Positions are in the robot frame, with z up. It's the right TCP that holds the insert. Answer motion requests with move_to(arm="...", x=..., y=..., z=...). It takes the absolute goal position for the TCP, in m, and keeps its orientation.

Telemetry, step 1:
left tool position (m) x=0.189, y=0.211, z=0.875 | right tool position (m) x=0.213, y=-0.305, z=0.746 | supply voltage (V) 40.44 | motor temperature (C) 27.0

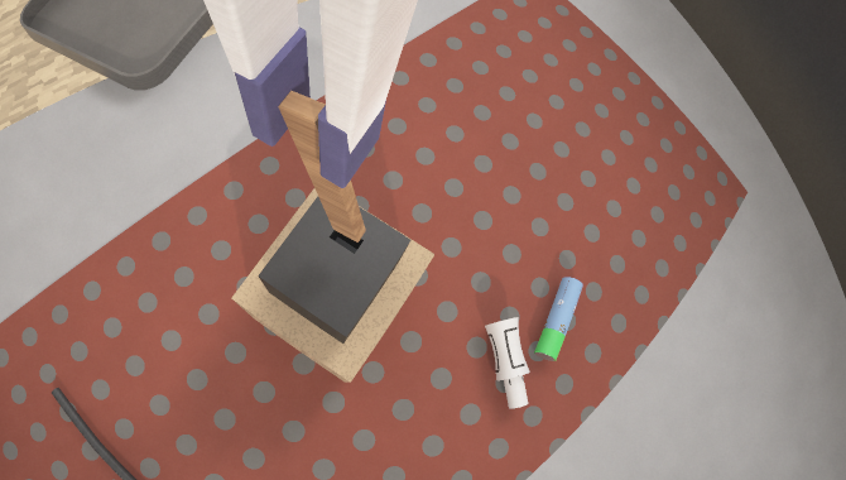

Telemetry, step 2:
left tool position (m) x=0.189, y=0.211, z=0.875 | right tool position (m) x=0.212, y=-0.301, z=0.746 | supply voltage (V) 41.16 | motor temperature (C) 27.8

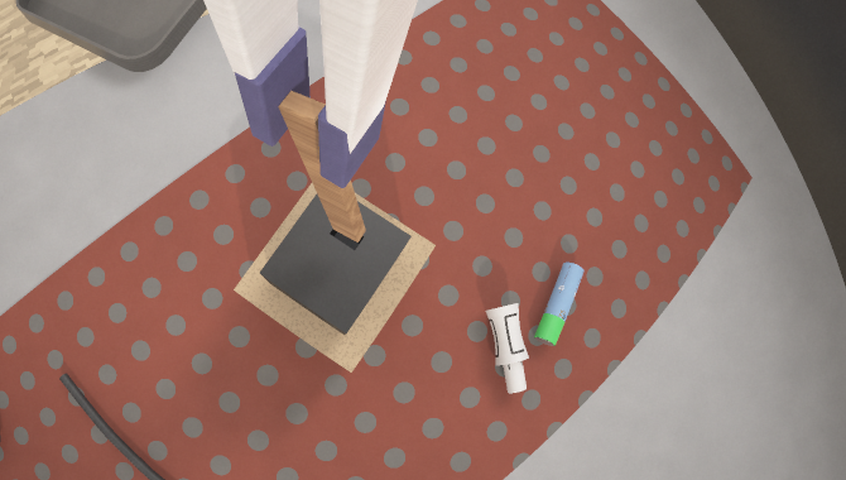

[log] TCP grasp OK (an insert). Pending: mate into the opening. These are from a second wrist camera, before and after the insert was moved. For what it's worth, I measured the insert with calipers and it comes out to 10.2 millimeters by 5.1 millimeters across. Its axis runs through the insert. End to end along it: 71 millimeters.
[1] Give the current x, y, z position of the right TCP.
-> x=0.212, y=-0.301, z=0.746
